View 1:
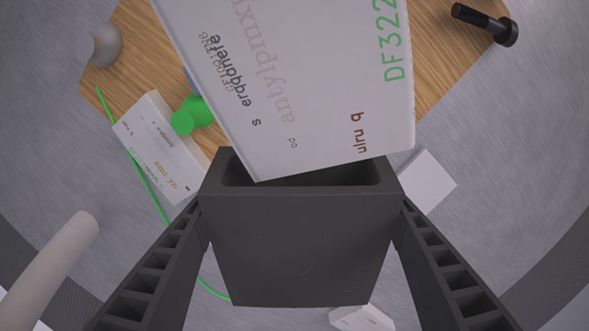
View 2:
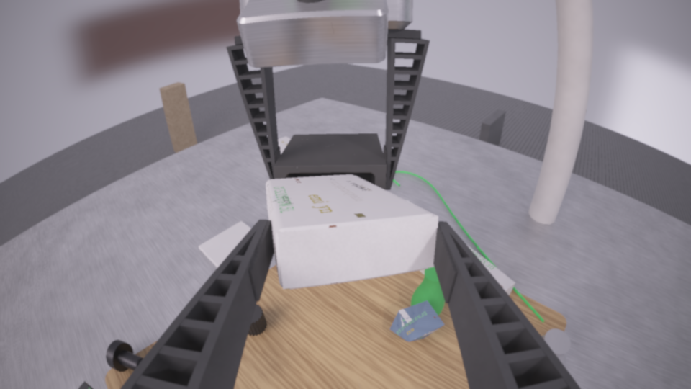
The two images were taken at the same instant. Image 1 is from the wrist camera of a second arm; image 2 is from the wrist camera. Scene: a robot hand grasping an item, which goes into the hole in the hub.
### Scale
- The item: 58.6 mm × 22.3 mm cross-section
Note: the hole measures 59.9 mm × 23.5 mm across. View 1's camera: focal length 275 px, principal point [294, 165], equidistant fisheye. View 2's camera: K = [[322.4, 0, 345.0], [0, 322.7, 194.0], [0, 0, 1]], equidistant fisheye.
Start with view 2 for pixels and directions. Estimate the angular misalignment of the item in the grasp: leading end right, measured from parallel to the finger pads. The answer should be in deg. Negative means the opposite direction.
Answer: -16.3

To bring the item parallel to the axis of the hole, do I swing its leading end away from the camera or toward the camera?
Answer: Toward

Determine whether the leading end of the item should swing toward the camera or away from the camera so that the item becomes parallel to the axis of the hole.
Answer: Toward

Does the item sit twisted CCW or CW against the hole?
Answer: It sits twisted 1.7° CW.

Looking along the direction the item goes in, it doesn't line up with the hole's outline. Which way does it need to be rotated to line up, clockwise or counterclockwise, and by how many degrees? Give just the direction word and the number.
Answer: counterclockwise 1.7

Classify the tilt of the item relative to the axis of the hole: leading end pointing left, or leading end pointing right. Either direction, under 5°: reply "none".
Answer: Left

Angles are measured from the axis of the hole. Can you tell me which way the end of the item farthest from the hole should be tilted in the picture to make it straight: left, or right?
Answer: Left
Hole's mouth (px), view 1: [300, 167]
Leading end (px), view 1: [331, 145]
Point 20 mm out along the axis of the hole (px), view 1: [300, 120]
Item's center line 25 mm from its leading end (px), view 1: [314, 89]
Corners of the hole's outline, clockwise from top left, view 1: [231, 153], [367, 152], [381, 184], [219, 185]
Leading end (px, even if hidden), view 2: [311, 193]
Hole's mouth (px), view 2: [330, 189]
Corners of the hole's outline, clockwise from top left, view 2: [285, 173], [375, 173], [374, 204], [288, 205]
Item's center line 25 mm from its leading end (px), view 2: [319, 202]
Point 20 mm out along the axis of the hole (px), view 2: [328, 203]
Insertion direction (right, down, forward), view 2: [0.02, -0.43, 0.90]
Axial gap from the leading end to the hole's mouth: 10.7 mm
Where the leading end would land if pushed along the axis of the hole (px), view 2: [313, 186]
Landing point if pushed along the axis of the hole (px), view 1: [329, 170]
